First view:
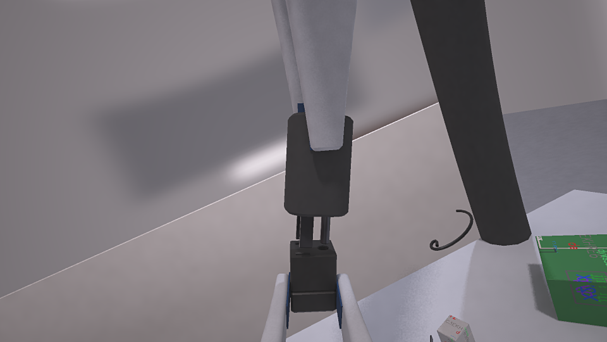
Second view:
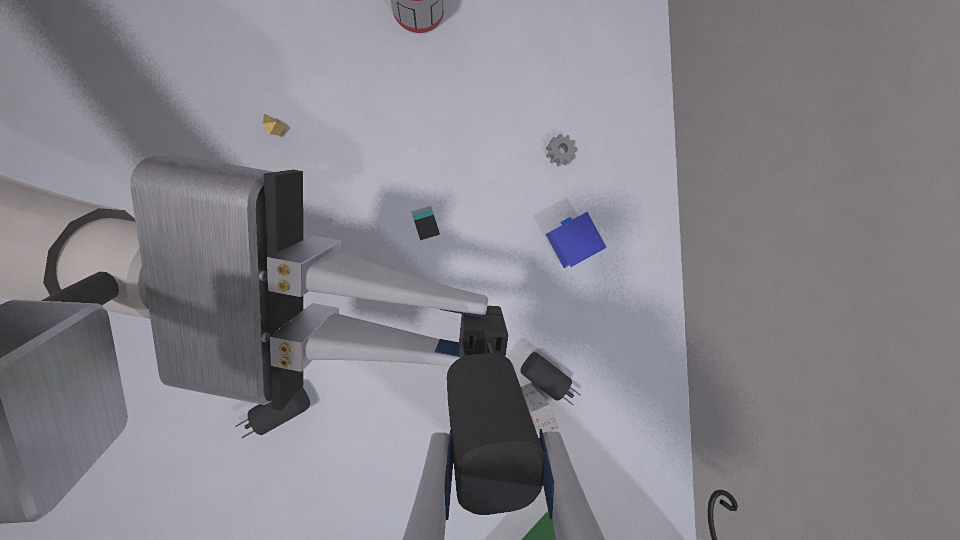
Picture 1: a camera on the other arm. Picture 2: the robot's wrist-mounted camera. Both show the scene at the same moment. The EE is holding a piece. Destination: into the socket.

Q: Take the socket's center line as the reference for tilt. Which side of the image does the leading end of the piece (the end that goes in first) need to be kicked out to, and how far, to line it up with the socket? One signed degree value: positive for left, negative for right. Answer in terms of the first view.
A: -3°

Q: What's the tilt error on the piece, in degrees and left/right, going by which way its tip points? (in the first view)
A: 3° left

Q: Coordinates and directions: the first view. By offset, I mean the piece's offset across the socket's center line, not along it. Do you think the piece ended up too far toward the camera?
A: Yes

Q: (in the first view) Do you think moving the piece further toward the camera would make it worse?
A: Yes

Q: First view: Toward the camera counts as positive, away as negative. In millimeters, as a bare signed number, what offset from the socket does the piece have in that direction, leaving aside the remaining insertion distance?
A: 4.4

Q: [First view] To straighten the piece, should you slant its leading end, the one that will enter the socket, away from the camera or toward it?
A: away

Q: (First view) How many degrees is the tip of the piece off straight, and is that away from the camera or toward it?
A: 5°, toward the camera

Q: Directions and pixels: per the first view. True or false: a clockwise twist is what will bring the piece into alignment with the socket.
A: True

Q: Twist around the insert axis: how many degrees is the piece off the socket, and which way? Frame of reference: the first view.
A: 6°, counterclockwise

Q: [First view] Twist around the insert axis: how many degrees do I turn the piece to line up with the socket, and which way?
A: 6°, clockwise
